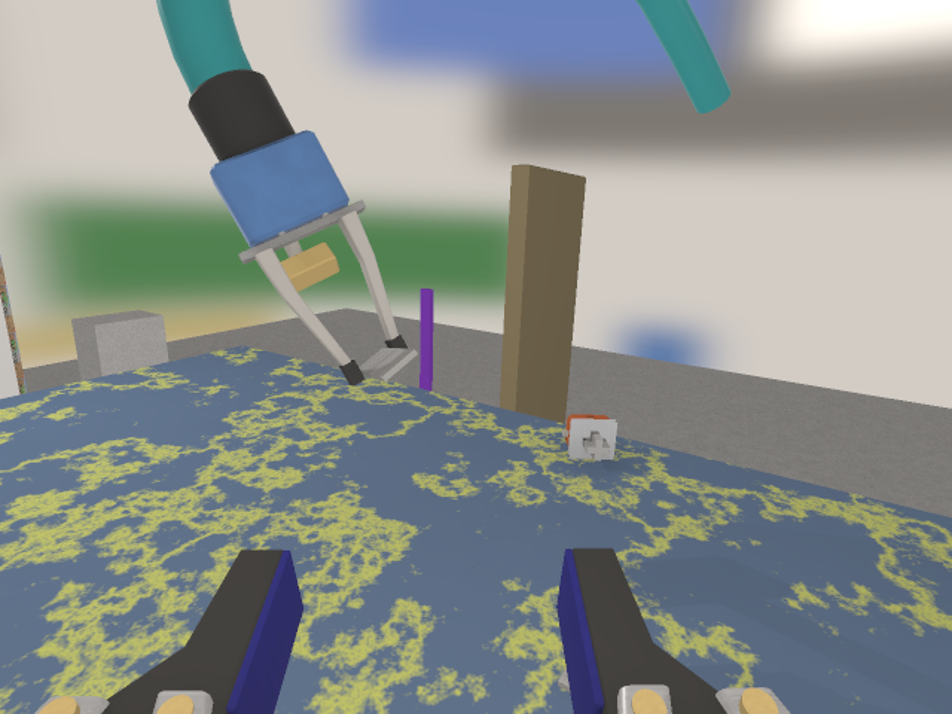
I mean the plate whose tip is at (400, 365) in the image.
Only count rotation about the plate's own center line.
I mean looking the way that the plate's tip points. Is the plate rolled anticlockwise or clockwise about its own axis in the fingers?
Clockwise
